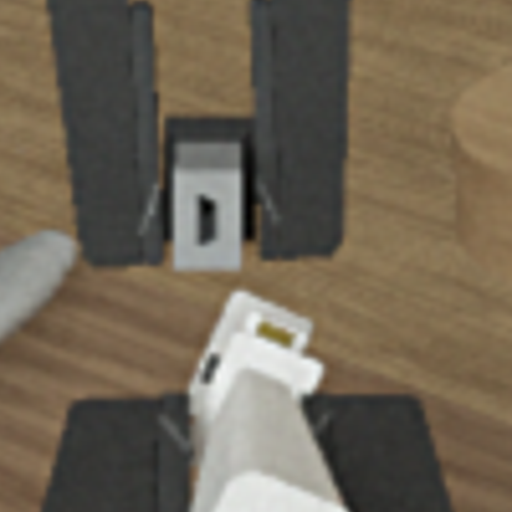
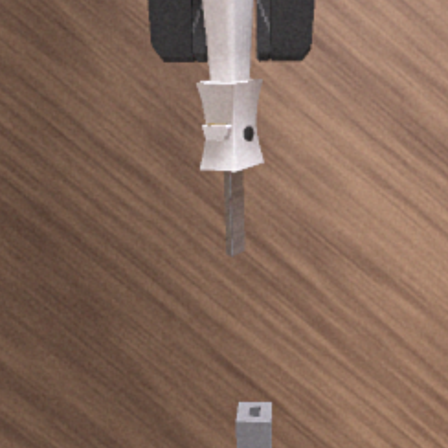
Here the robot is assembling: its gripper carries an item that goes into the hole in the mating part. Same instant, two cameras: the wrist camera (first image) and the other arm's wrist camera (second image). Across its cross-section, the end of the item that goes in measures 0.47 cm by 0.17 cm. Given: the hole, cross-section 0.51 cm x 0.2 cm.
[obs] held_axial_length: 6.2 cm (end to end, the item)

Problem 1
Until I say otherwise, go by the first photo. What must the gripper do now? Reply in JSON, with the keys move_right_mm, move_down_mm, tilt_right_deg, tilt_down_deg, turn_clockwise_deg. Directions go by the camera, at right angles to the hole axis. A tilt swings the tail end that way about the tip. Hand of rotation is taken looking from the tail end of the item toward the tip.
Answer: {"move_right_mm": -3.3, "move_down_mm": -2.5, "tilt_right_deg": 0, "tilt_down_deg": 1, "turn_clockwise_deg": -24}
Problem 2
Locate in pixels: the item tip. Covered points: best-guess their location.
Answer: (244, 323)
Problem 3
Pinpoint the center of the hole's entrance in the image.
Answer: (207, 220)
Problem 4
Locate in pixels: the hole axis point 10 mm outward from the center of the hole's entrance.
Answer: (207, 244)
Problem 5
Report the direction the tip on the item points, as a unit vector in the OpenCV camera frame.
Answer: [-0.01, -0.26, 0.97]
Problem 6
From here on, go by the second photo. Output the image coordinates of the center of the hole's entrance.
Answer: (254, 411)
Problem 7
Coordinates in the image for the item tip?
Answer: (234, 253)
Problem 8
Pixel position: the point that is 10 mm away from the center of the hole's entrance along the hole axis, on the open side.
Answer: (254, 360)
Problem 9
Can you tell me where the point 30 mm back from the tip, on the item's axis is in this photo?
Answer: (229, 63)
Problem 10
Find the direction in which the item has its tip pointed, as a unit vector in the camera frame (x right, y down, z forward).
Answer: [0.02, 0.90, 0.44]
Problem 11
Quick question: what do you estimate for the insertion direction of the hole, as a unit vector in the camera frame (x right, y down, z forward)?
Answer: [0.01, 0.91, 0.43]
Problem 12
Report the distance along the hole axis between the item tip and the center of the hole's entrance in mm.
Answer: 29 mm
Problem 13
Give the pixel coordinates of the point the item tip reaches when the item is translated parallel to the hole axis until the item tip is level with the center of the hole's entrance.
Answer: (237, 406)
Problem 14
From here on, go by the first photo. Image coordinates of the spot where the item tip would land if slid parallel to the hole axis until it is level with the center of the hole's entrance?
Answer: (242, 246)
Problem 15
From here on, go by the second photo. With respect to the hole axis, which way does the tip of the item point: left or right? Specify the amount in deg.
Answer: Right, 1 degree
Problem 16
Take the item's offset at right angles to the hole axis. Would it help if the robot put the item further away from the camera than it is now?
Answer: No
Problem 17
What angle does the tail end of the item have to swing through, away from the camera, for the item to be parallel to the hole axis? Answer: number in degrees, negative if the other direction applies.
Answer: 1
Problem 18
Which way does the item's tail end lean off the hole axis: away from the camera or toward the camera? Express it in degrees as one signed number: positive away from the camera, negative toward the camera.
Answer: -1
